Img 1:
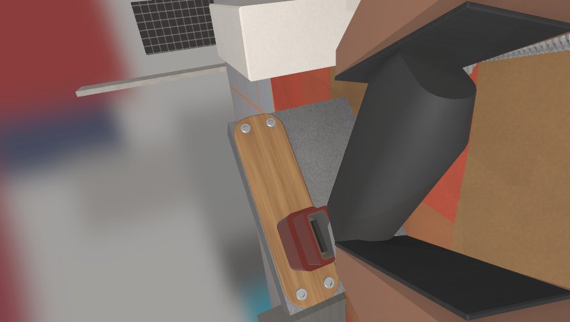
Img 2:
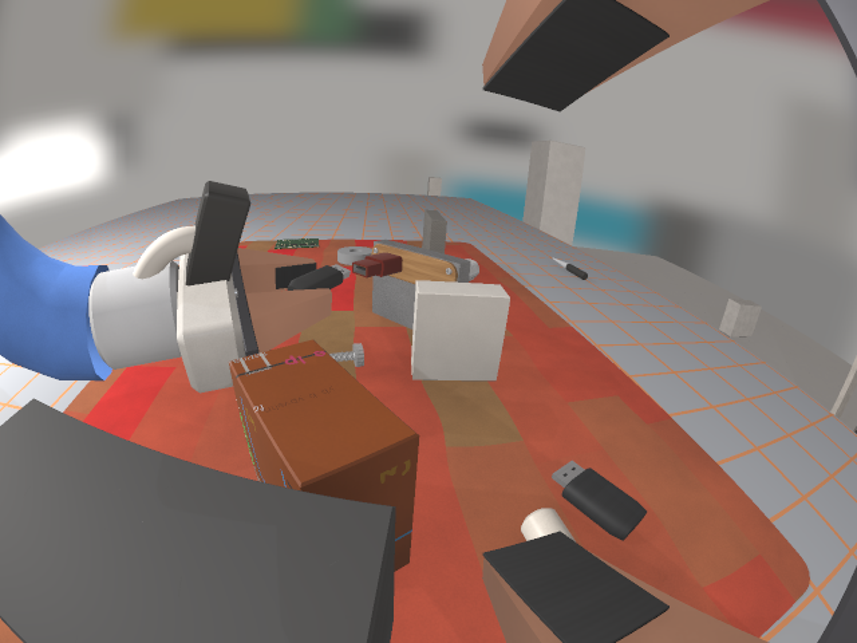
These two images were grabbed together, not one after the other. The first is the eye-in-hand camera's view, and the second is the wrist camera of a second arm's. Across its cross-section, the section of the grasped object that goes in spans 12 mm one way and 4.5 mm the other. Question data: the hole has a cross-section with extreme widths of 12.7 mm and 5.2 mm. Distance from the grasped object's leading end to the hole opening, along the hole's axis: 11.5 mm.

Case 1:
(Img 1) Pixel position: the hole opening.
(323, 234)
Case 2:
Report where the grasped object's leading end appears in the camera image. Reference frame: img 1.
(341, 246)
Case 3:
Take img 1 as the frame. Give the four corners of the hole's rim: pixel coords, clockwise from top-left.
(308, 216), (323, 210), (339, 252), (323, 258)
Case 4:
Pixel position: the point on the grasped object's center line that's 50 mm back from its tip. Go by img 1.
(425, 87)
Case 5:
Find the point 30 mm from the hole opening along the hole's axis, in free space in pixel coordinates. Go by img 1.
(371, 220)
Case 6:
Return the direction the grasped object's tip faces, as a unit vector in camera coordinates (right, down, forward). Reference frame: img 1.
[-0.06, 0.62, 0.78]
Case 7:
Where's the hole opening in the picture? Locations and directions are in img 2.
(359, 269)
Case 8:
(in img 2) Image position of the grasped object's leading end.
(342, 270)
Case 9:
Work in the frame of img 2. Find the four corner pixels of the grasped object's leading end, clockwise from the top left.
(336, 263), (350, 270), (349, 276), (334, 269)
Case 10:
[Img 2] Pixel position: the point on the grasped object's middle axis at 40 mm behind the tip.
(307, 286)
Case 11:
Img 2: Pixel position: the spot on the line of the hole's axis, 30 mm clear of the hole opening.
(324, 278)
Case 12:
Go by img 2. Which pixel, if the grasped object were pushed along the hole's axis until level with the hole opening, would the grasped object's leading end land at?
(355, 267)
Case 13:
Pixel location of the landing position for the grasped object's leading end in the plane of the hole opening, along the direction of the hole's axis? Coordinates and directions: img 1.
(326, 249)
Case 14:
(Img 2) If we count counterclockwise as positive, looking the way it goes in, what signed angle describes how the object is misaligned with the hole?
-15°
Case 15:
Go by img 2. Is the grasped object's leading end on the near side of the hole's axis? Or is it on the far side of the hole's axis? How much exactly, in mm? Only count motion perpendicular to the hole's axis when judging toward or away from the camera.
Far side, 3.5 mm
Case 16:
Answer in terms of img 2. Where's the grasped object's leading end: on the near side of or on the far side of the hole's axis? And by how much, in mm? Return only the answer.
Far side, 3.5 mm
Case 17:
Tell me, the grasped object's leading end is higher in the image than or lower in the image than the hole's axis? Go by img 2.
Higher
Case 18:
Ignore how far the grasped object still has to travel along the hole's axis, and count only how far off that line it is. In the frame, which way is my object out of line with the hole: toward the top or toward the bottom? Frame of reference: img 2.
top
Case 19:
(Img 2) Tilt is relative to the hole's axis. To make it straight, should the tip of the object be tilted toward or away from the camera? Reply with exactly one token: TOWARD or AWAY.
TOWARD
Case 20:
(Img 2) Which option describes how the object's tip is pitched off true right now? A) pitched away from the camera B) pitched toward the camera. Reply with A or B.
A
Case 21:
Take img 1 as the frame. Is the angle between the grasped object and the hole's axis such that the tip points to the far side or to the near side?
Far side
